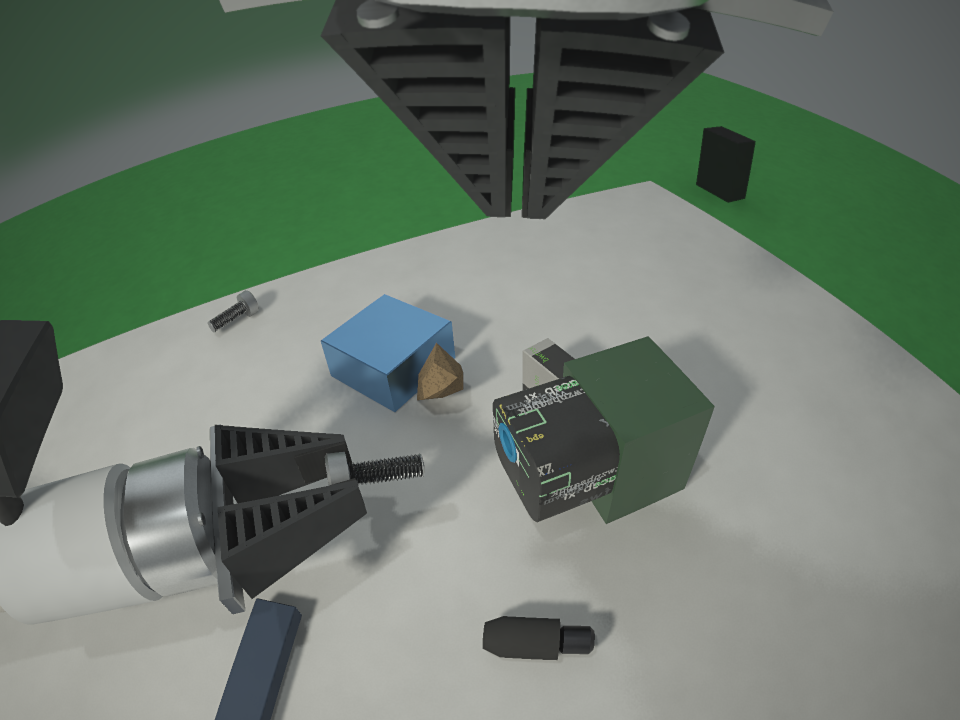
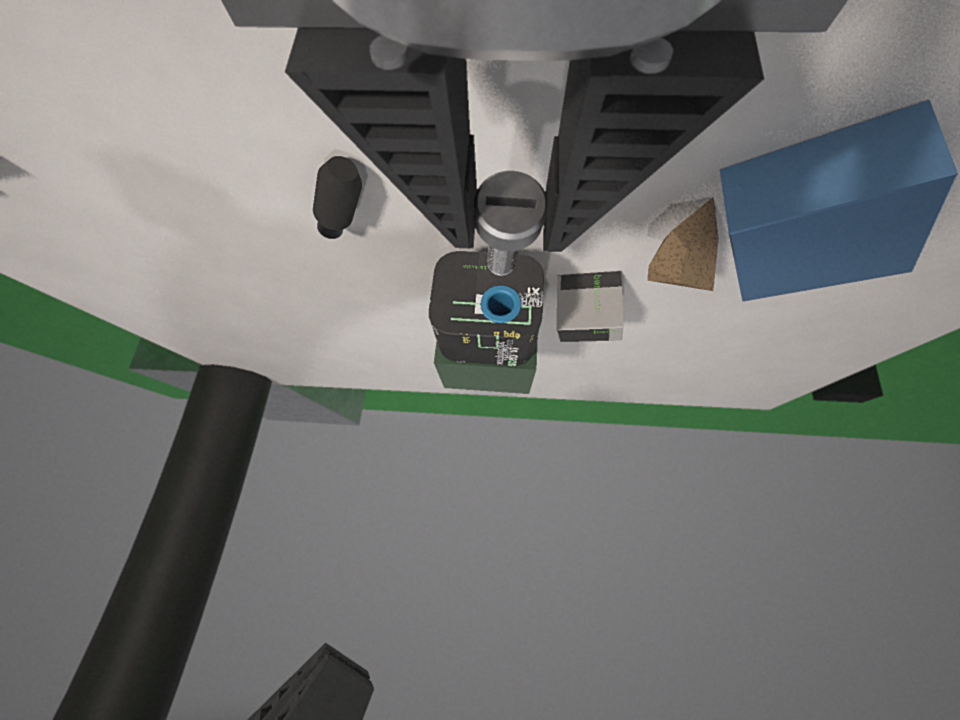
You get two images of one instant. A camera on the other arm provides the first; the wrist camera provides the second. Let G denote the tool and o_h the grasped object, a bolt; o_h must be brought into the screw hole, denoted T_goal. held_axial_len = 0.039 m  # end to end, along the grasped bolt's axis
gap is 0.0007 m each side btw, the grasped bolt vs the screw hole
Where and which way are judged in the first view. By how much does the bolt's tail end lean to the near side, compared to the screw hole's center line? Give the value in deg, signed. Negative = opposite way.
+6
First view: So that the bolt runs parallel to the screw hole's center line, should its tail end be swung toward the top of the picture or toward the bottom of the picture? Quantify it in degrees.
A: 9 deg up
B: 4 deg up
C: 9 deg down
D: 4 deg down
C
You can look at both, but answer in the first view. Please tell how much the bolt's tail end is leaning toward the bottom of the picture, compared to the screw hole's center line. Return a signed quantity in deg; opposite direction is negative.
-9
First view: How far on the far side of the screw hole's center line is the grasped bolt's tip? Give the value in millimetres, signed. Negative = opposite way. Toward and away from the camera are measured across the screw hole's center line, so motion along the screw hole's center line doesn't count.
-3
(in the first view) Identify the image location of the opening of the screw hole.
(506, 443)
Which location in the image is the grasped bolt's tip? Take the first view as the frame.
(422, 465)
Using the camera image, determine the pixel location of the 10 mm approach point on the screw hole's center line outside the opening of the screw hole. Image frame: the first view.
(484, 450)
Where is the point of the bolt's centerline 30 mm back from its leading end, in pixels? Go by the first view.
(349, 474)
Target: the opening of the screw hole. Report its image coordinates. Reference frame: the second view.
(500, 303)
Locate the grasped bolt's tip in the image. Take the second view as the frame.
(501, 262)
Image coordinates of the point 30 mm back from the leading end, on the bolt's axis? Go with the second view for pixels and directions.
(508, 219)
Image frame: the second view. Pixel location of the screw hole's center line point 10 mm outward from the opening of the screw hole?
(501, 291)
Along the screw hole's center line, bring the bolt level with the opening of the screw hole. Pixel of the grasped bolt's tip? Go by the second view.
(499, 311)
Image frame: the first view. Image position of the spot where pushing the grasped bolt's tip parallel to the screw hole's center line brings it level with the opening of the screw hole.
(506, 437)
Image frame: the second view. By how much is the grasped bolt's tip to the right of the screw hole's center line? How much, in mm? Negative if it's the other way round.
0
